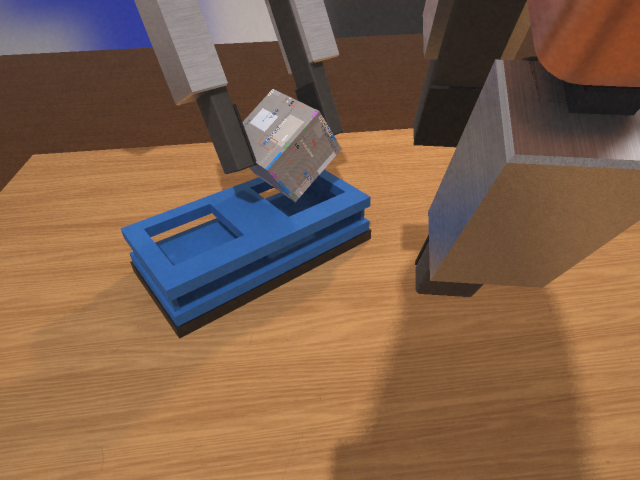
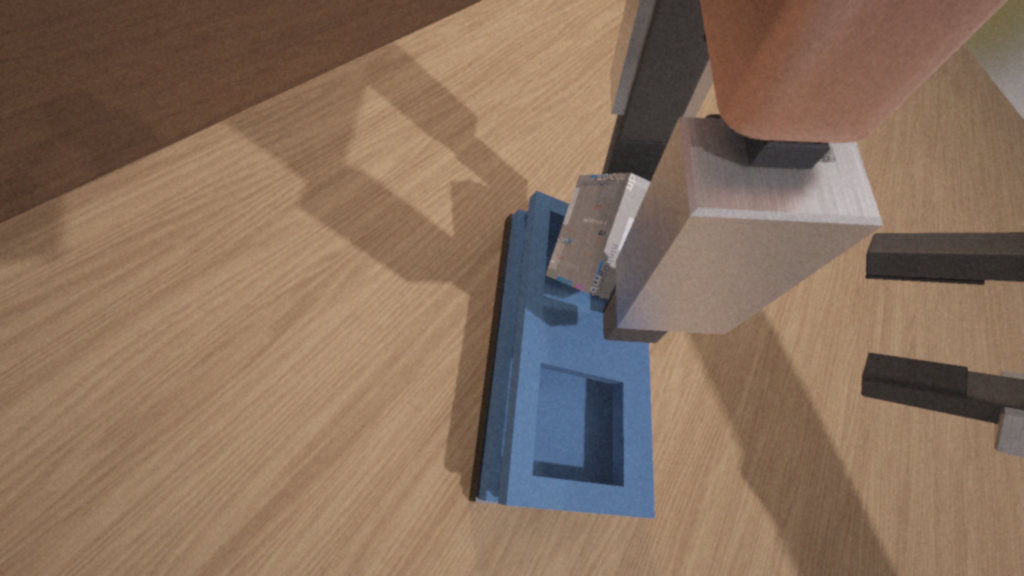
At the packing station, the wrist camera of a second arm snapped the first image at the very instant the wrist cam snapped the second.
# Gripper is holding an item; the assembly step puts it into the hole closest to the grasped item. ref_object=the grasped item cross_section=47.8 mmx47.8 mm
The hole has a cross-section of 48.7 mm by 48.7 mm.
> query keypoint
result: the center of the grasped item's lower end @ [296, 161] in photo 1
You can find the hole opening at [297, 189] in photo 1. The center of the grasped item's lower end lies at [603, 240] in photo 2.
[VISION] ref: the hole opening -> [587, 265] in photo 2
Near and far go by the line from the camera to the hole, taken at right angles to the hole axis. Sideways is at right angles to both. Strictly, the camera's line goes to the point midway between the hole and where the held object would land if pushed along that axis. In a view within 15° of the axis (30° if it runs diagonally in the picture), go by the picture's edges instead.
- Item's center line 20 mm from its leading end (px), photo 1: [283, 144]
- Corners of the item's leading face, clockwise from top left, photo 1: [297, 125], [341, 148], [295, 202], [254, 173]
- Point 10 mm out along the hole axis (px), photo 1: [296, 177]
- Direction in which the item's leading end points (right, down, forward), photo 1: [0.40, 0.44, 0.80]
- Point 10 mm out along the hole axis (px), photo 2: [599, 257]
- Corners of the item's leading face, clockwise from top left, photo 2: [579, 175], [656, 208], [624, 298], [545, 275]
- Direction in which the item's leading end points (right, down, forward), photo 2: [-0.37, -0.22, 0.90]
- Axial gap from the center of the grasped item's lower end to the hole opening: 18.9 mm
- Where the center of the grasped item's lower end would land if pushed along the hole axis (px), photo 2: [580, 256]
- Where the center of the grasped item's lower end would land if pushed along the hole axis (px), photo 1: [298, 185]
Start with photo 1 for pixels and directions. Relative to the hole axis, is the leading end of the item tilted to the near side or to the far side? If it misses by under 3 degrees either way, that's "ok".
Far side
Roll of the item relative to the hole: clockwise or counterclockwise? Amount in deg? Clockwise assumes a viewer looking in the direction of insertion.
2 degrees counterclockwise
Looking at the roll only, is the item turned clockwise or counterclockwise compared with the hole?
Counterclockwise
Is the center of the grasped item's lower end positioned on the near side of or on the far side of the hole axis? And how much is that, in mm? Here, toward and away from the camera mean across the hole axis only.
5.8 mm to the far side
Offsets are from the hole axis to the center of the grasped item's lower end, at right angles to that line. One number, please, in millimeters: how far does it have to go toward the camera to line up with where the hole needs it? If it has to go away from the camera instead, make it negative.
+5.8 mm
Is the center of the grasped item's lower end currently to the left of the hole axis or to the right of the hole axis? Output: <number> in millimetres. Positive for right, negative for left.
+0.7
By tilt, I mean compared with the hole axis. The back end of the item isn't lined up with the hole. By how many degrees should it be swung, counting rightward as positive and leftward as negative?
+24°
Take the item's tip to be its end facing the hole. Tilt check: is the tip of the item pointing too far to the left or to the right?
right
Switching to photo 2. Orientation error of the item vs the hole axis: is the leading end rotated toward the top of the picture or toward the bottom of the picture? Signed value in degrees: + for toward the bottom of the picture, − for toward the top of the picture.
-25
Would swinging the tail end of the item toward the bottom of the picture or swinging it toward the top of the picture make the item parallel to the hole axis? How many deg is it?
25 degrees up
